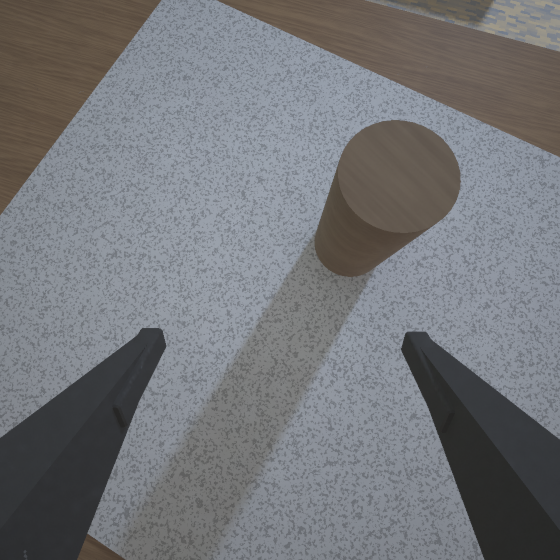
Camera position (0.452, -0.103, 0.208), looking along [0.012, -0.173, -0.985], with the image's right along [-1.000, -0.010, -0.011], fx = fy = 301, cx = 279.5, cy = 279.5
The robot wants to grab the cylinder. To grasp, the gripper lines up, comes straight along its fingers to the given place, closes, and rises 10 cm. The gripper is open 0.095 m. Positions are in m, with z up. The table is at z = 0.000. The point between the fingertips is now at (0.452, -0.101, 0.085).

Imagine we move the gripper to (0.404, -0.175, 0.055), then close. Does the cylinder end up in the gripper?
Yes.
